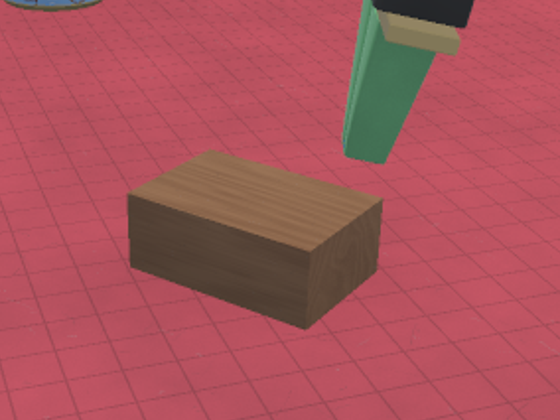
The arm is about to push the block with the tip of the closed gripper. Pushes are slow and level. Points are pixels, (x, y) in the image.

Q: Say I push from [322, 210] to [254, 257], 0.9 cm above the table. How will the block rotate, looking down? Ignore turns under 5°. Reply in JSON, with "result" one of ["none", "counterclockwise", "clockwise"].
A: {"result": "clockwise"}
